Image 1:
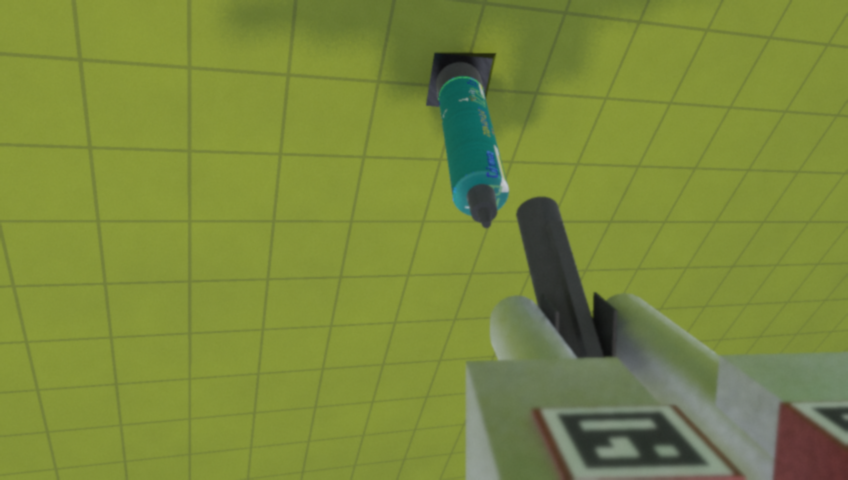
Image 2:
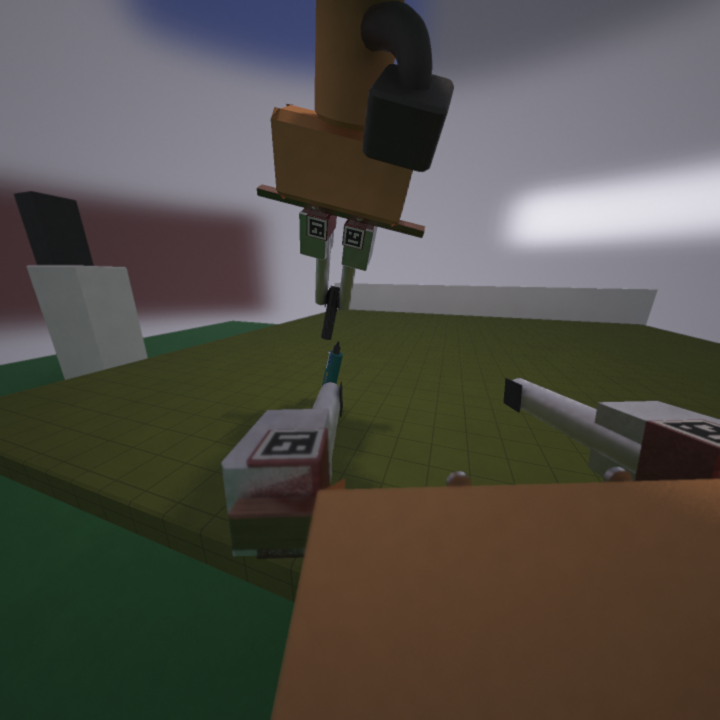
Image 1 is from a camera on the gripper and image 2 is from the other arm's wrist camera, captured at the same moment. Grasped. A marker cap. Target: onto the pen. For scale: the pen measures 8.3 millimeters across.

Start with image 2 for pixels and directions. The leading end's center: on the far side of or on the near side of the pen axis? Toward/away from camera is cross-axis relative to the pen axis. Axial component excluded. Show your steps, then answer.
Image 2: leading end at (326, 338), pen at (338, 341)
Image 1: leading end at (537, 211), pen at (486, 224)
Let g be the gap along the axis, d the offset away from image 2's camera, and s the offset to the right in image 2
s ≈ -13.6 mm
In image 2 it looks 0.3 mm out along the axis: 0.96 g + 0.29 d + 0.01 s = 0.3
In image 1 it looks -1.0 mm out along the axis: 0.64 g + 0.77 d - 0.05 s = -1.0
Solving: g = 1.5 mm, d = -3.4 mm
Answer: near side
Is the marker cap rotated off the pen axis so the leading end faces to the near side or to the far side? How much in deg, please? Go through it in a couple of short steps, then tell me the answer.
If it were straight, the marker cap would be seen about 73° from end-on
It's seen about 80° from end-on
Its back end leans 80 - 73 = 7° to the far side, so its leading end points to the near side
Answer: 7° to the near side
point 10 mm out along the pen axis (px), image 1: (491, 248)
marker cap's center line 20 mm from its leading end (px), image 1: (552, 268)
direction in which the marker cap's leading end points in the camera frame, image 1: [-0.06, -0.73, 0.68]
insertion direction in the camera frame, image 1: [-0.04, -0.65, 0.76]
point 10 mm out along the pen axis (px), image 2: (340, 333)
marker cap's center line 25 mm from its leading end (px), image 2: (330, 315)
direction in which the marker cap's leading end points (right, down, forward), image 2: [-0.22, 0.95, 0.23]
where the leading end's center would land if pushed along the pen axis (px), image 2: (325, 340)
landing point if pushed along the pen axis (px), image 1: (536, 207)
